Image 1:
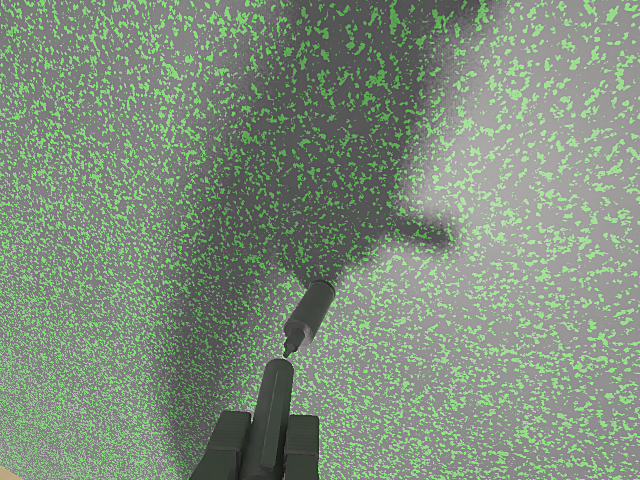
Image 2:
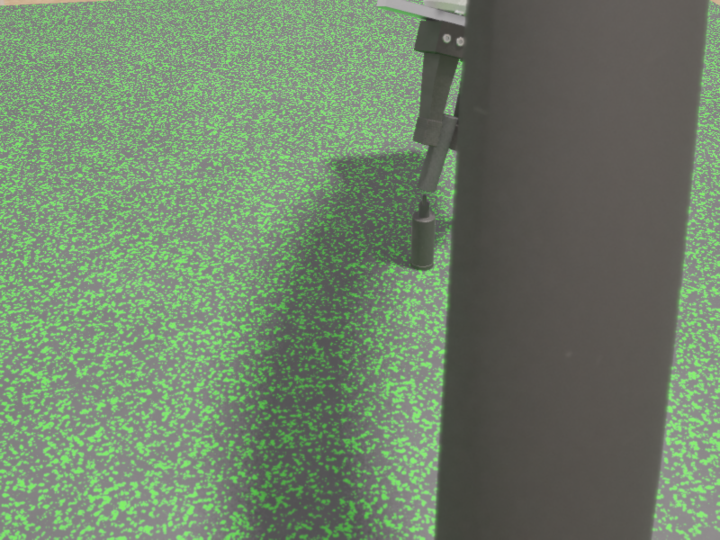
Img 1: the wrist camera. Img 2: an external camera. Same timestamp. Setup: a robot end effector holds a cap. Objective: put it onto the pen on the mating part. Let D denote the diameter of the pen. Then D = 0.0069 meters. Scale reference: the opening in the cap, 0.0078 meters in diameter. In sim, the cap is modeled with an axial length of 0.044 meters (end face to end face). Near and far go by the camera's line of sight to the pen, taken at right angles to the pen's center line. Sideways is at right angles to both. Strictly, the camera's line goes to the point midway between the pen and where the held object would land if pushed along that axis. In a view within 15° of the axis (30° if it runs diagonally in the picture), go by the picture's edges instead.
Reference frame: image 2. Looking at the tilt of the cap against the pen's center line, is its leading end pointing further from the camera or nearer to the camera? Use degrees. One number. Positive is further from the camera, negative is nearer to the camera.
-14
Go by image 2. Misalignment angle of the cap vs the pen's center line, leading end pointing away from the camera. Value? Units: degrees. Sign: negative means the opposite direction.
-14
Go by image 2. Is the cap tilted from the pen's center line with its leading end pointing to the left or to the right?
Left
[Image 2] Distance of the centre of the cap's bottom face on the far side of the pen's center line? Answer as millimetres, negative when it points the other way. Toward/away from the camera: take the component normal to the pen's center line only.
-2.0
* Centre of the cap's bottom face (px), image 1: [279, 370]
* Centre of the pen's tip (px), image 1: [285, 356]
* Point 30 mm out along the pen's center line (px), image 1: [246, 424]
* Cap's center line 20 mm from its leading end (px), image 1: [272, 412]
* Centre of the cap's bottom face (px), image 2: [426, 189]
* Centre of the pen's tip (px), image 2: [424, 195]
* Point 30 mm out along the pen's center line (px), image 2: [426, 148]
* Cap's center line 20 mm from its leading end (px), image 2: [436, 156]
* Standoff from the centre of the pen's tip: 5.4 mm
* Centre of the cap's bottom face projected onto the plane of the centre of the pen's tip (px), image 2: [425, 197]
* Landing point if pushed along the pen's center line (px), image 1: [285, 359]
